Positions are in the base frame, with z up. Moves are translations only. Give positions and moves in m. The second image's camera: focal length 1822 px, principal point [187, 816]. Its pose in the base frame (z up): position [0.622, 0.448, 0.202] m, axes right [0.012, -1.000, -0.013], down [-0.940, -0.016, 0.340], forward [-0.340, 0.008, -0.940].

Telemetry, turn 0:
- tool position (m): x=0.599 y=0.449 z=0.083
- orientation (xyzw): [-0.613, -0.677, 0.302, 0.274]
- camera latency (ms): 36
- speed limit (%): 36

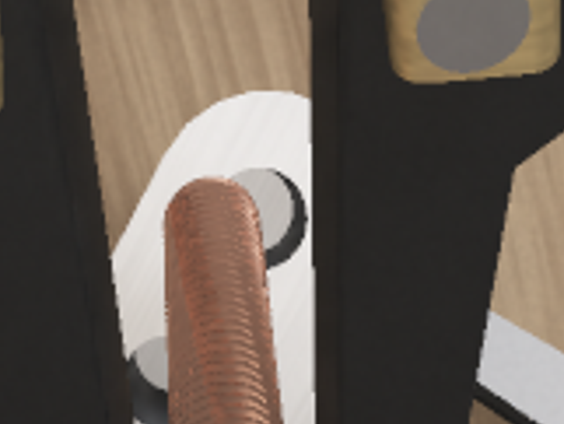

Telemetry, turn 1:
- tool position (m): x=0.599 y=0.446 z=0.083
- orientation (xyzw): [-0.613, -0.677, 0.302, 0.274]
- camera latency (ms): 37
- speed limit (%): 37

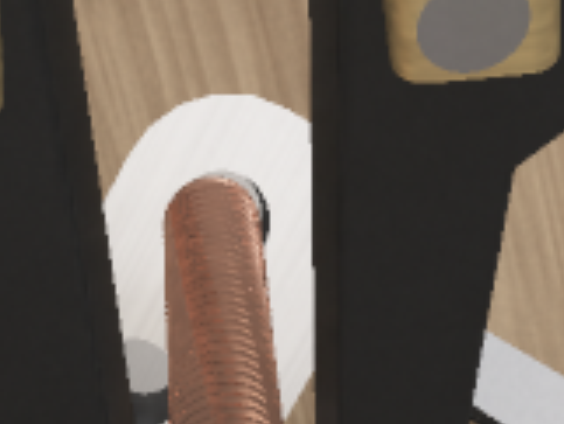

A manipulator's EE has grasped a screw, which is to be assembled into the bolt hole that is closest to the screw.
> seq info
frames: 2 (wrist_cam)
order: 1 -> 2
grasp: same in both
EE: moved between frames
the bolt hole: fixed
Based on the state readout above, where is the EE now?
x=0.599 y=0.446 z=0.083
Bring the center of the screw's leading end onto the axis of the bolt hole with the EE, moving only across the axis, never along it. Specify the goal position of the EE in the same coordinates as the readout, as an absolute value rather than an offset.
x=0.599 y=0.445 z=0.083
